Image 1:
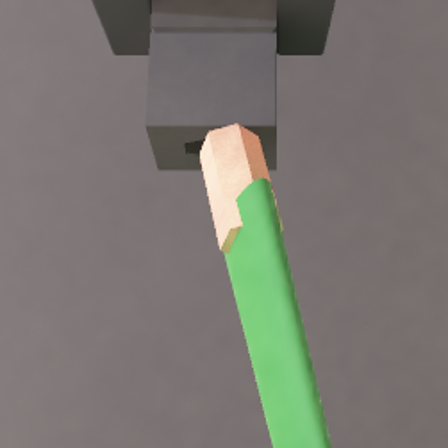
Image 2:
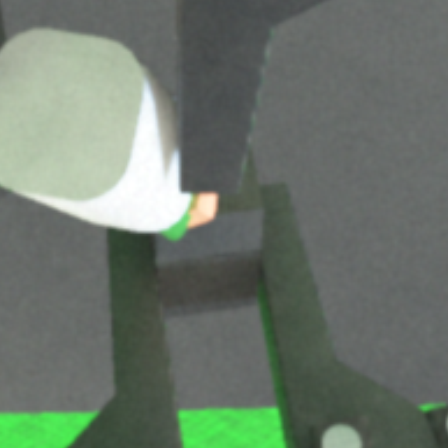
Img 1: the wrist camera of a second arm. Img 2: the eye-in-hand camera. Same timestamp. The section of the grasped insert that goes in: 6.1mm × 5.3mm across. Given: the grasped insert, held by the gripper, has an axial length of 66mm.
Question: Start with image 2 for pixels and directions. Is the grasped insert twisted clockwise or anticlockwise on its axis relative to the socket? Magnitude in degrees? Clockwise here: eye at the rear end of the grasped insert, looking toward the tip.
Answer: Clockwise, 22 degrees
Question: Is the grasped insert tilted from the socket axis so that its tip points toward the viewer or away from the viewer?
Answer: Away
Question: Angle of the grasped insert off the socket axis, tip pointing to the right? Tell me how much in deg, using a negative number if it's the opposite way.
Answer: 9
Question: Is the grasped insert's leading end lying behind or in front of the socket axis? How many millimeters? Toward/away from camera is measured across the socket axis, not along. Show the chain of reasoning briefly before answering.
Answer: Image 2: tip at (193, 202), socket at (200, 165)
Image 1: tip at (228, 143), socket at (214, 149)
Let g be the gap along the axis, d the offset away from image 2's camera, and s the offset to the right in image 2
s ≈ -0.8 mm
In image 2 it looks -4.2 mm out along the axis: 0.5 g + 0.86 d = -4.2
In image 1 it looks -0.6 mm out along the axis: 0.94 g + 0.33 d - 0.03 s = -0.6
Solving: g = 1.3 mm, d = -5.7 mm
So: In front, 5.7 mm
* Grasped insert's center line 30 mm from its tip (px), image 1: (294, 417)
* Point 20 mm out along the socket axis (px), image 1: (209, 346)
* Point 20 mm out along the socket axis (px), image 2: (201, 72)
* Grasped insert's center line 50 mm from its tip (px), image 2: (104, 143)
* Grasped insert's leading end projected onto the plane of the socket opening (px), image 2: (193, 207)
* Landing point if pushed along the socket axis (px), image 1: (228, 131)
